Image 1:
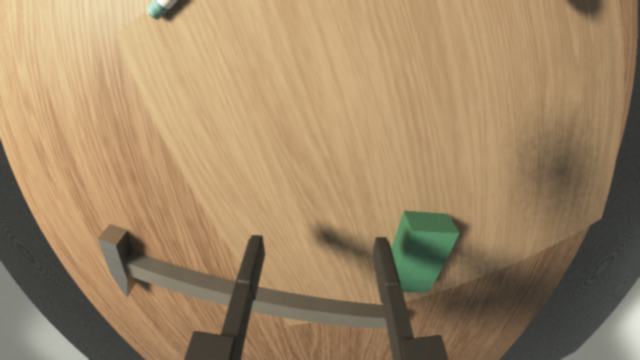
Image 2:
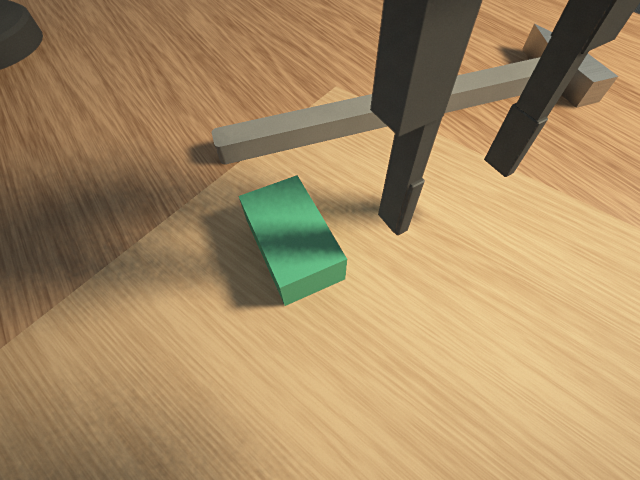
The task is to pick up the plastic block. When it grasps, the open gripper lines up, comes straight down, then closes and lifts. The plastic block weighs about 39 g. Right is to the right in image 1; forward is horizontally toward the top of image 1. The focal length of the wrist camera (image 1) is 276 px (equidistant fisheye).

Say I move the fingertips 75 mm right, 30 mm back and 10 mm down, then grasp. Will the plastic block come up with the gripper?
No

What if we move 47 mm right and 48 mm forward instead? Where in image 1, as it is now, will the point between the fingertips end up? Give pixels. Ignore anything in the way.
(420, 166)

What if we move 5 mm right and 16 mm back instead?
(327, 267)
